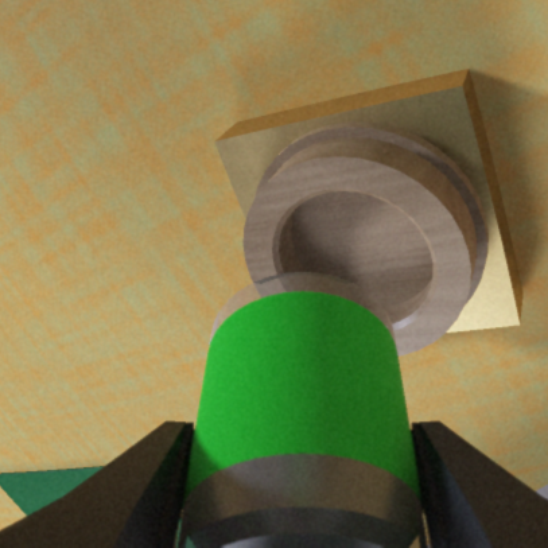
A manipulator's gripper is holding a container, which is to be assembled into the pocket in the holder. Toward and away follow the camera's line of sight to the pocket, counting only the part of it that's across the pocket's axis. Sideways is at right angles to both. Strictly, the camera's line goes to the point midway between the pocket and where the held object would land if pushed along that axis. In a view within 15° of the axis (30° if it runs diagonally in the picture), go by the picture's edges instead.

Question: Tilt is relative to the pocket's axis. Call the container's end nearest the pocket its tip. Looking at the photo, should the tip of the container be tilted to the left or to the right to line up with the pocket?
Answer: To the right.
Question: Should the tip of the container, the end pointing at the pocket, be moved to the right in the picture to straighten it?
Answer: Yes
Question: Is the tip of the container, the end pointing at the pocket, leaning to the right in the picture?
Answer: No
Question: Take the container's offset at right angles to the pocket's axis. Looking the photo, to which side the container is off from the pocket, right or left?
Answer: Left
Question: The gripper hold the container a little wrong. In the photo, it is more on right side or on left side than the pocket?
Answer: Left side
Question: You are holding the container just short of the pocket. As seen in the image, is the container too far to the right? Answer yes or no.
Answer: No
